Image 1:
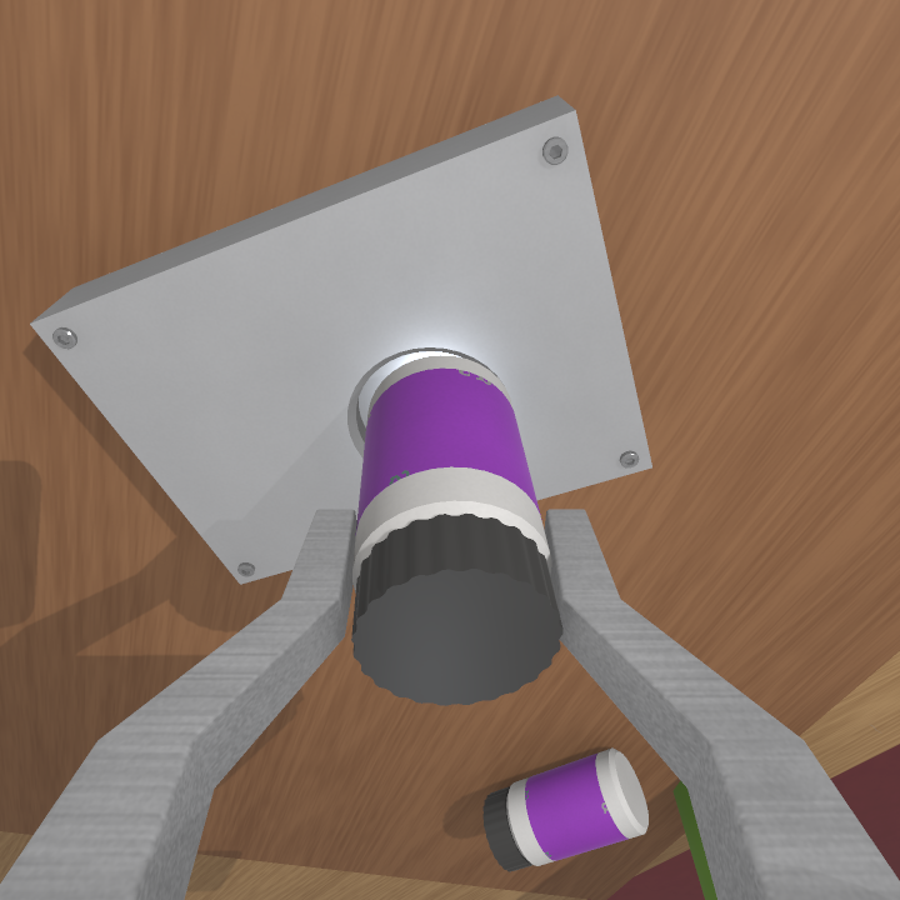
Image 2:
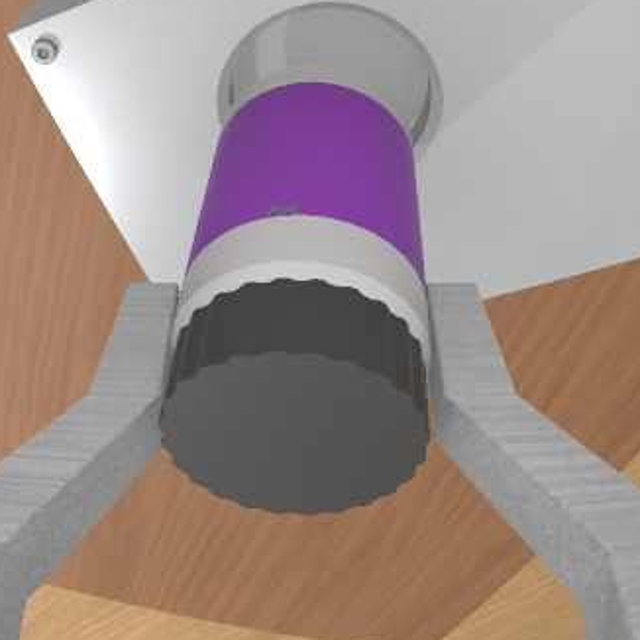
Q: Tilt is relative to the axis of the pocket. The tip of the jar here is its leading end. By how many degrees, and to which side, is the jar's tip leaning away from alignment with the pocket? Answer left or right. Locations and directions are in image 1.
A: 2 degrees, left

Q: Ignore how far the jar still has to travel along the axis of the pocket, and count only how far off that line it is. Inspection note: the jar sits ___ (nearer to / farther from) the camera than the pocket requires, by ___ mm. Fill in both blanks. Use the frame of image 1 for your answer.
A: Nearer to, 5.1 mm

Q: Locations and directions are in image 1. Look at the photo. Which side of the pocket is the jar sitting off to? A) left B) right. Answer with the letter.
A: B

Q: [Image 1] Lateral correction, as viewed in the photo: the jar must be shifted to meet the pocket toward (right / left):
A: Left
